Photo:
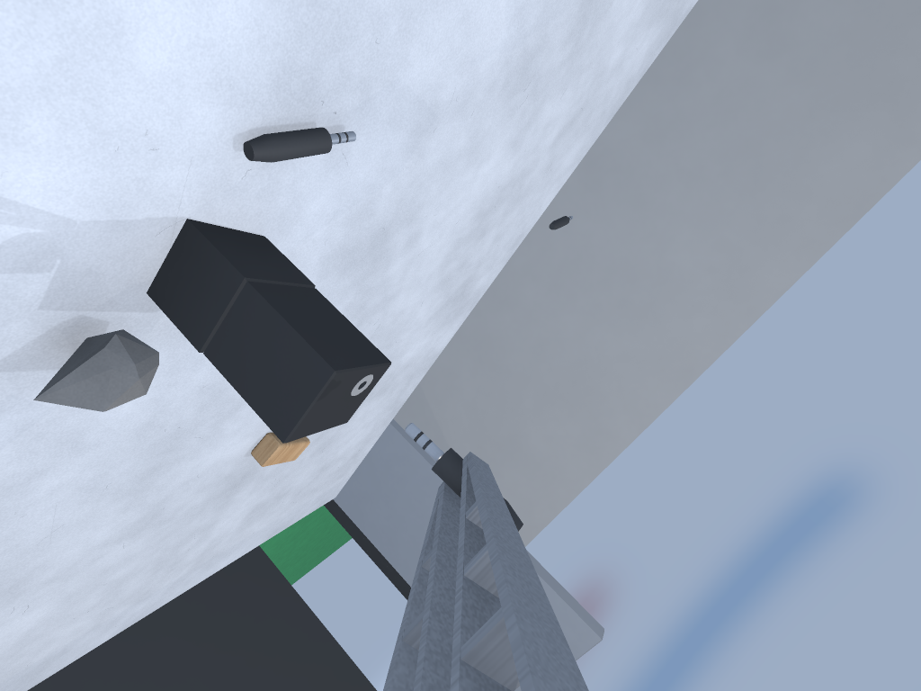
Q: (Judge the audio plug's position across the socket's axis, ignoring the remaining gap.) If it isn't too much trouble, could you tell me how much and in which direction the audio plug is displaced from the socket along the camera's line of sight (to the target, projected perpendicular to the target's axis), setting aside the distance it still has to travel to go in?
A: 9.6 mm toward the camera
